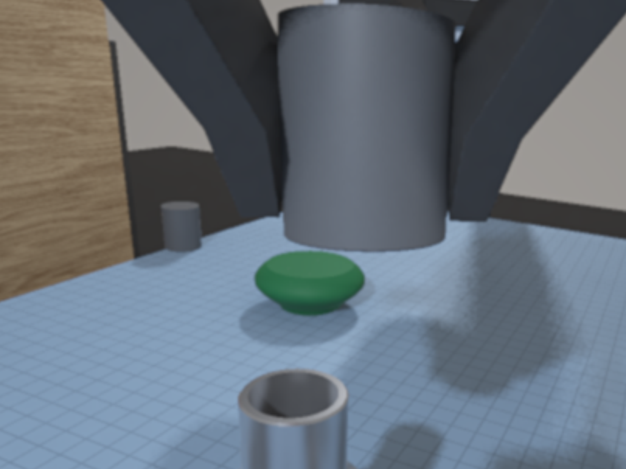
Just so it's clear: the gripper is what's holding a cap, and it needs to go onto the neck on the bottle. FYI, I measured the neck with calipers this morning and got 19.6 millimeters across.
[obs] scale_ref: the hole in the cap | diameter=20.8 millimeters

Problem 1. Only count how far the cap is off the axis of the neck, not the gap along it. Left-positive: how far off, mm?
-11.7 mm

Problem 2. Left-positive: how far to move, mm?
11.7 mm

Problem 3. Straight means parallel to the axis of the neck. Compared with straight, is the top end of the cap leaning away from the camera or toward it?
Away

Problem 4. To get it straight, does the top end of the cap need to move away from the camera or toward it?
Toward

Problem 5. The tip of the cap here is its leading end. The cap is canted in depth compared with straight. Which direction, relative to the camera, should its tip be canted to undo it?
Away from the camera

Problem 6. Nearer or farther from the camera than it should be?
nearer
